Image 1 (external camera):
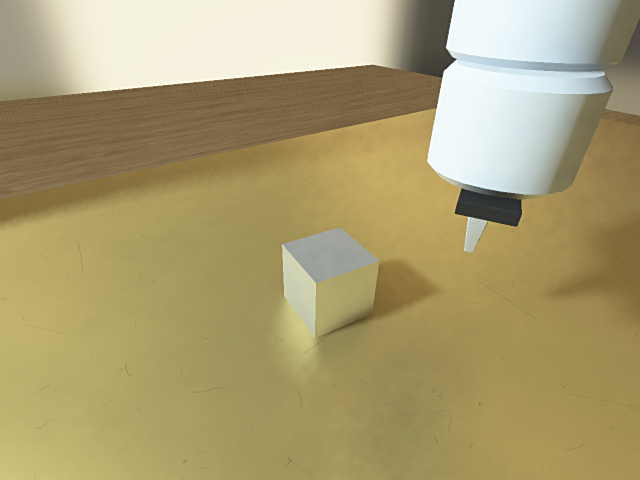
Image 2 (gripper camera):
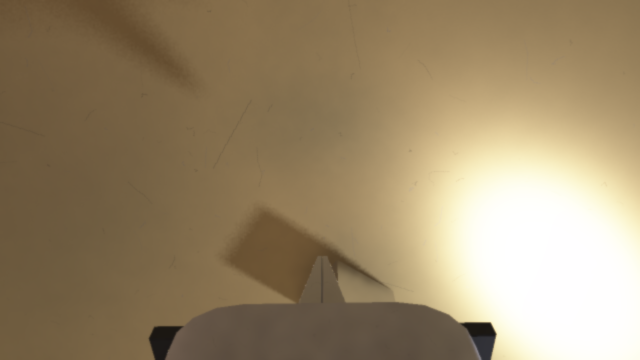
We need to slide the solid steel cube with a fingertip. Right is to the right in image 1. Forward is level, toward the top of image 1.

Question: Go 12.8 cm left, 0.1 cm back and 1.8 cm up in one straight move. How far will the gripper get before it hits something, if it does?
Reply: All the way
